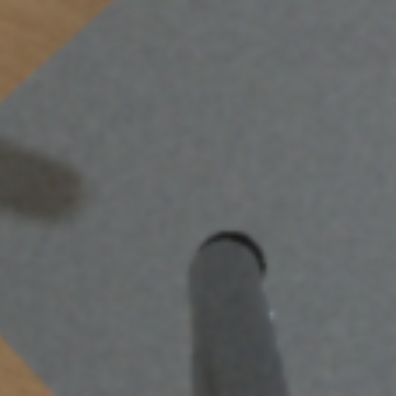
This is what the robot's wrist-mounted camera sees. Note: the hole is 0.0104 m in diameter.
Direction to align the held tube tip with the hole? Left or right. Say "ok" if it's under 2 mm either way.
ok
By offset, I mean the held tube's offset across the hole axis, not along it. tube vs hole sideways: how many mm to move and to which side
1.0 mm, left
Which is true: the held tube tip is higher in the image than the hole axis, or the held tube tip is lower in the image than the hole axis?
higher
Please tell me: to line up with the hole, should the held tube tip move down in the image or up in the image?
down
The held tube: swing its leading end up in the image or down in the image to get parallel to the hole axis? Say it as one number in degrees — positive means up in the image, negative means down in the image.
0
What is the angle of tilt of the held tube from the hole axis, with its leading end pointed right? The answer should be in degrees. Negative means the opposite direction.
-7
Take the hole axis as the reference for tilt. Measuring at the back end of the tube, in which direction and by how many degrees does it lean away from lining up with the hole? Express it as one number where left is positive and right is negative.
-7°
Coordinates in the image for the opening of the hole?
(229,267)
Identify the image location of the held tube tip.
(224,276)
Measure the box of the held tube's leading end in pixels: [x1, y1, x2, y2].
[187, 240, 259, 312]
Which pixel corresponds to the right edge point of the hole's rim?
(265,267)
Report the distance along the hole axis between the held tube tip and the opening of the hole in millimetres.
Can't tell exactly when looking along the axis: probably 0 to 21 mm. A side view would settle it.
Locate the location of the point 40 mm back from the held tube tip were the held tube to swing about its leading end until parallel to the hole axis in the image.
(186,361)
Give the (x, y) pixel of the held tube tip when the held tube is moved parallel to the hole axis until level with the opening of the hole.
(236,248)
